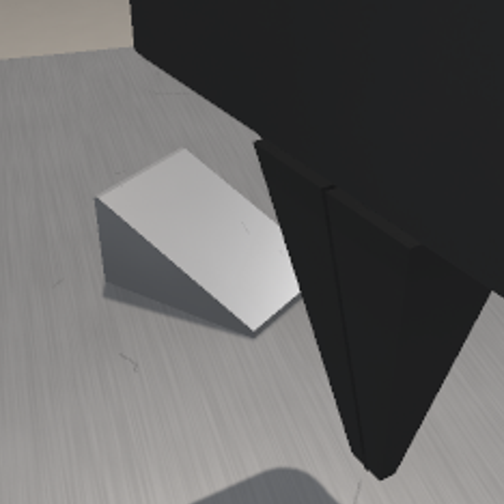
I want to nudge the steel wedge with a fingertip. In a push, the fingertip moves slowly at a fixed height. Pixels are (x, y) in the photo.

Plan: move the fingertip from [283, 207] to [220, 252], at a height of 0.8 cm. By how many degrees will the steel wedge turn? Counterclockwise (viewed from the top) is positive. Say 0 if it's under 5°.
-22
